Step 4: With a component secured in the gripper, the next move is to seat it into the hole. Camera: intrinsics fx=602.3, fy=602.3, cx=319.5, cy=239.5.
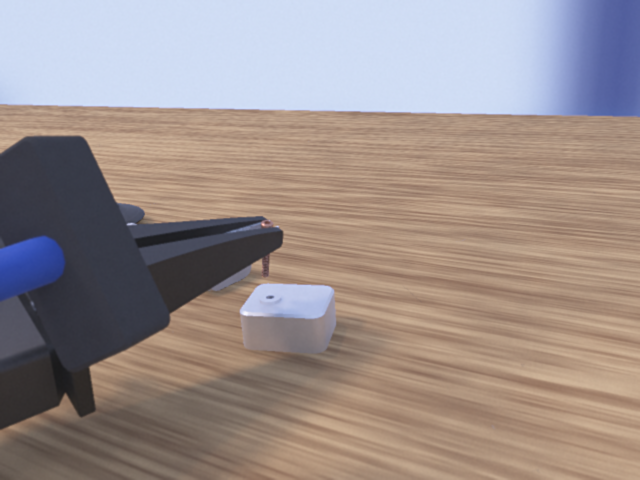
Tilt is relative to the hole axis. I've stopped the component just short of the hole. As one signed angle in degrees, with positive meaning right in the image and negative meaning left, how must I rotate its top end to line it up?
-7°
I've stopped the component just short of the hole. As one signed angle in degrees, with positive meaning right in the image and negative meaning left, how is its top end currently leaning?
7°
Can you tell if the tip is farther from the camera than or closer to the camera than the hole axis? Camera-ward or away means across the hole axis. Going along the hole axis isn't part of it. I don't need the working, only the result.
closer
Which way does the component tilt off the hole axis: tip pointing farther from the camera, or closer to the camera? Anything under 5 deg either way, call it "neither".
farther
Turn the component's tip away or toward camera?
toward
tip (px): [265, 275]
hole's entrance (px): [270, 297]
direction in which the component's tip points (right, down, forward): [-0.08, 0.86, 0.51]
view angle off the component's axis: 56 deg
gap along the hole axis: 15 mm
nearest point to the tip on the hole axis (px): [267, 271]
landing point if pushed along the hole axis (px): [267, 301]
